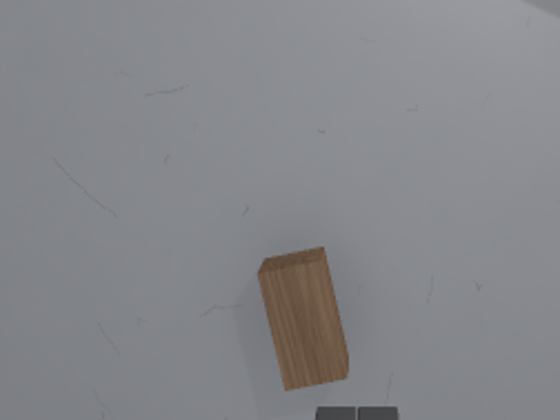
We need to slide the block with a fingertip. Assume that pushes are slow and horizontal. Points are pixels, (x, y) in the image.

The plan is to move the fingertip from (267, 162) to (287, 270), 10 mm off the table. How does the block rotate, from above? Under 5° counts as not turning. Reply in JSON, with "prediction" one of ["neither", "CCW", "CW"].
{"prediction": "neither"}
